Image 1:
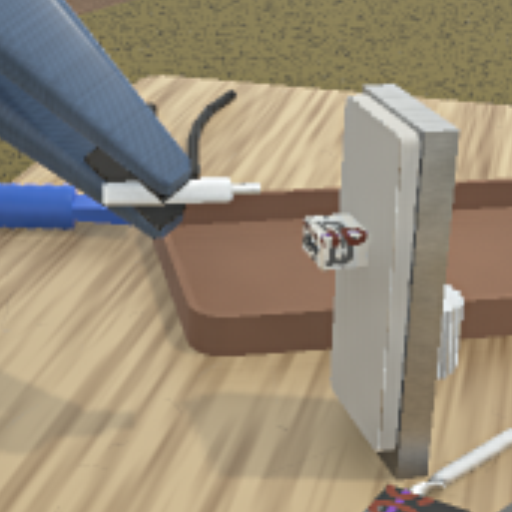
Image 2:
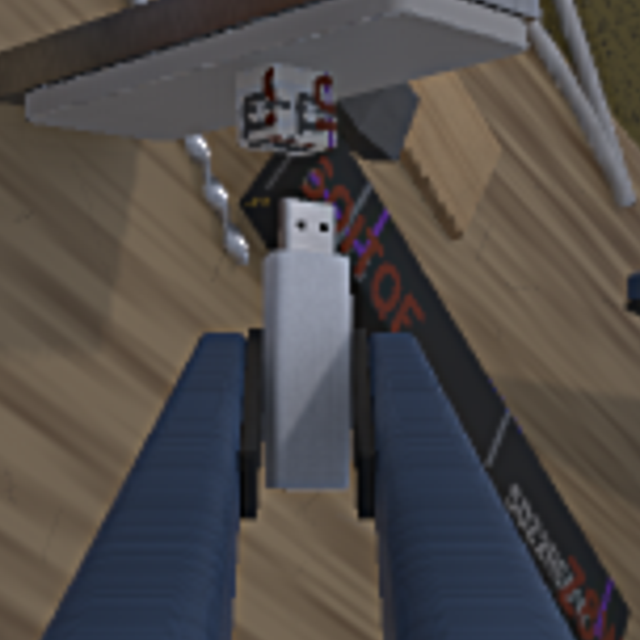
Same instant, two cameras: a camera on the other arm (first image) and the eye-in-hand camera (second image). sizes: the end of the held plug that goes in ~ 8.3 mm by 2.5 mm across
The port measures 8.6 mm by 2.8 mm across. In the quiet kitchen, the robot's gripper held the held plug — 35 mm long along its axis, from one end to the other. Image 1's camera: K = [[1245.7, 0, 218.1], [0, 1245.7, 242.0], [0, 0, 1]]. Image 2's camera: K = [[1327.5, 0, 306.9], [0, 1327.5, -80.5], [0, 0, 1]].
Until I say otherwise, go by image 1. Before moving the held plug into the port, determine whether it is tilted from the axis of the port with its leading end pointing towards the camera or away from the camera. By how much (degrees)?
Towards, 6°
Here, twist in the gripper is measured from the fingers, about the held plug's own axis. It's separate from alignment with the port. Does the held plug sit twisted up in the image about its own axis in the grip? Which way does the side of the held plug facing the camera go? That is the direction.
No
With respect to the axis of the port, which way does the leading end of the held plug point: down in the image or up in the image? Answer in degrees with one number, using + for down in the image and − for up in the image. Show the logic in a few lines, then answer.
Leading end at (258, 188)
30 mm back along its center line: (127, 193)
If it were straight, that would be at (129, 198)
The difference has a component of 5.8 px up in the image
At about 4.45 px/mm, that's 5.8 / 4.45 = 1.3 mm
Its tail end leans asin(1.3 / 30) = 2° that way, so its leading end points down in the image
=> 2
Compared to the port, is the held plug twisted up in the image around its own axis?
Yes
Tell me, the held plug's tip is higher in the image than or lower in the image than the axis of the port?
Higher
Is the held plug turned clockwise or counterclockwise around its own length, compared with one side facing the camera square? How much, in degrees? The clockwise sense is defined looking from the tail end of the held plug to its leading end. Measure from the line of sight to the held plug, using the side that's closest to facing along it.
Hard to tell from this view: probably between 8° clockwise and 31° counterclockwise. A closer look or another angle would help.
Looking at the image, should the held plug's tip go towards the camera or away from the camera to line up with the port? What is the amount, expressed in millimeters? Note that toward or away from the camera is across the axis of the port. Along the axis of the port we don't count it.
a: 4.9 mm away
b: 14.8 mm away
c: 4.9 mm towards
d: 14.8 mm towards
c
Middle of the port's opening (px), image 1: (312, 243)
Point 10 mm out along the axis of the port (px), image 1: (270, 247)
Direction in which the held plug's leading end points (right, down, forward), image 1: [0.99, -0.04, 0.14]
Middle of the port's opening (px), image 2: (289, 147)
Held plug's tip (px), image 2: (307, 203)
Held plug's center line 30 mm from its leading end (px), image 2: (307, 443)
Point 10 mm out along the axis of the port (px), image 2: (293, 216)
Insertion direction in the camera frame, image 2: [-0.07, -0.93, 0.35]
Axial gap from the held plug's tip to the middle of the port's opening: 10.3 mm
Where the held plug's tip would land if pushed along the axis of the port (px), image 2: (302, 126)
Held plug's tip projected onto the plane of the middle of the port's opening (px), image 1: (300, 185)
